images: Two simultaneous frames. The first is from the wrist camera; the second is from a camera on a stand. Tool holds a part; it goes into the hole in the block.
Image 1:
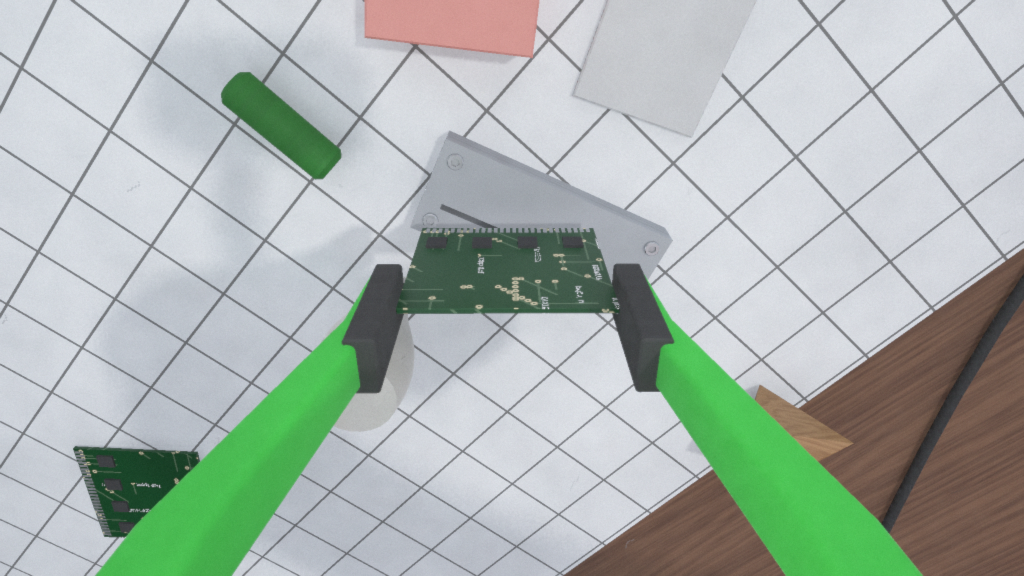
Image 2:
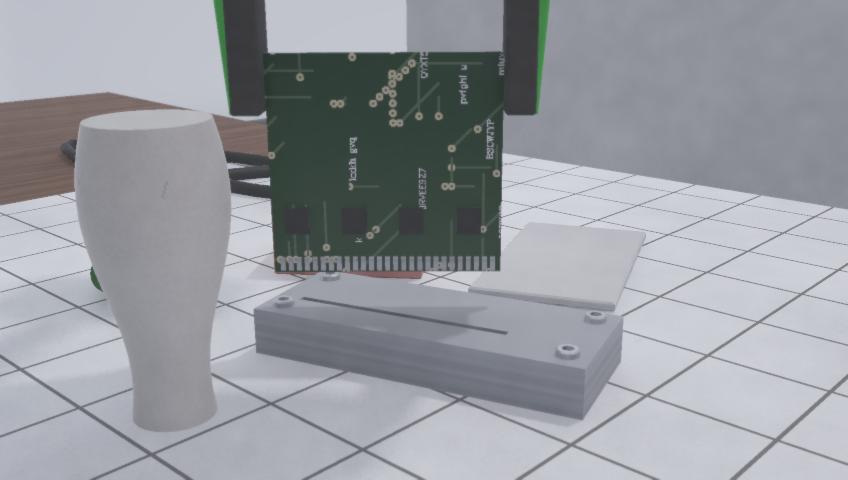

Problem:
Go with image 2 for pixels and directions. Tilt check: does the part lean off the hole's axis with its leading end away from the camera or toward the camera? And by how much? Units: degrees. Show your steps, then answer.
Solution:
If it were straight, the part would be seen about 71° from end-on
It's seen about 71° from end-on
Its rear end leans 71 - 71 = 0°
Final answer: 0°

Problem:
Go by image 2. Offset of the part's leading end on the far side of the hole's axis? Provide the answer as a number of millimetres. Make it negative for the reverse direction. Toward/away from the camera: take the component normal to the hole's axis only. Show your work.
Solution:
Image 2: leading end at [387, 270], hole at [398, 314]
Image 1: leading end at [507, 230], hole at [516, 238]
Let g be the gap along the axis, d the offset away from image 2's camera, and s the offset to the right in image 2
s ≈ -2.6 mm
In image 2 it looks 11.0 mm out along the axis: 0.93 g + 0.37 d = 11.0
In image 1 it looks -2.9 mm out along the axis: 0.39 g - 0.92 d - 0.02 s = -2.9
Solving: g = 9.0 mm, d = 7.0 mm
Final answer: 7.0

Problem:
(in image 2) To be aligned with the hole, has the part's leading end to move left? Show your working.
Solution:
Leading end at [387, 270], hole at [398, 314]
Gap along the axis ≈ 9.0 mm
Pushed straight in, it lands at [388, 304]
Its miss has a component of 10.4 px left
Scale that way ≈ 4.02 px/mm
Offset = 10.4 / 4.02 = 2.6 mm
Final answer: no

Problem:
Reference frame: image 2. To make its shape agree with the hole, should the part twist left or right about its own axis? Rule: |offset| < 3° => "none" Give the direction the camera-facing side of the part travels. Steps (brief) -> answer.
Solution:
Across its leading end, its midline runs from [278, 271] to [497, 270]
Matched to the hole, that would run from [295, 257] to [489, 286]
So it's rolled about 25° right
Final answer: left
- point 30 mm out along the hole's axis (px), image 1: [517, 277]
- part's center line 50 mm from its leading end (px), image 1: [508, 304]
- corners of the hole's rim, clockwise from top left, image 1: [443, 204], [588, 265], [585, 270], [440, 209]
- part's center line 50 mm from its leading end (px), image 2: [383, 68]
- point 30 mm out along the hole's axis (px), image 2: [397, 195]
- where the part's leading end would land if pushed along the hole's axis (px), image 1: [507, 220]
